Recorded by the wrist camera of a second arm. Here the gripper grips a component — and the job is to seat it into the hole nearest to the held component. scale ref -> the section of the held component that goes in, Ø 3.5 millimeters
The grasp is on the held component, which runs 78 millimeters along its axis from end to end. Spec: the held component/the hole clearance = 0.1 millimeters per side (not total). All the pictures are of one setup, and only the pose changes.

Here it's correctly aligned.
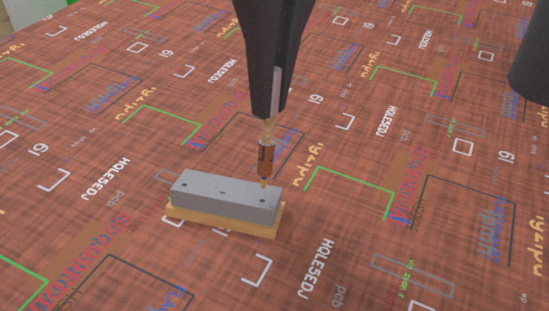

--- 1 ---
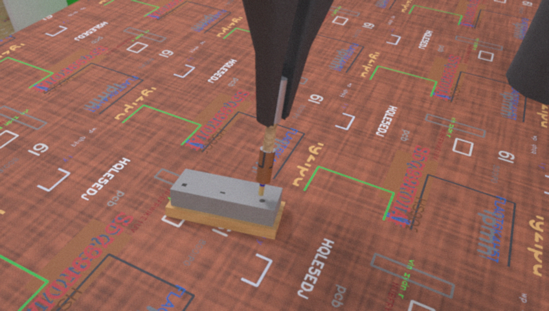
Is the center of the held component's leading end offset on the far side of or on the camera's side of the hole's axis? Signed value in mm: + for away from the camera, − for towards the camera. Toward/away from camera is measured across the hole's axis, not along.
2

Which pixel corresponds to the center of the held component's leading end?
(260, 194)

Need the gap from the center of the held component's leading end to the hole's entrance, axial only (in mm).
3 mm

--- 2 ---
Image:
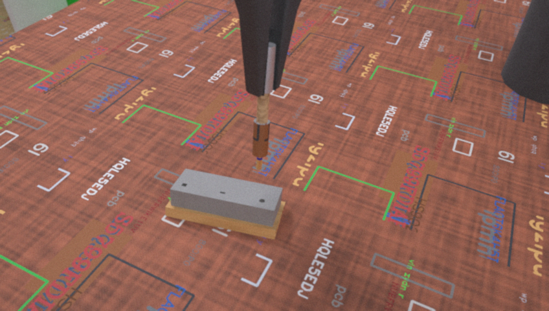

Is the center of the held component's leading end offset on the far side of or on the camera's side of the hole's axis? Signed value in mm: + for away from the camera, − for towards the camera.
2

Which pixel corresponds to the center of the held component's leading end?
(258, 168)

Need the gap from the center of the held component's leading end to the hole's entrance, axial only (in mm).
23 mm
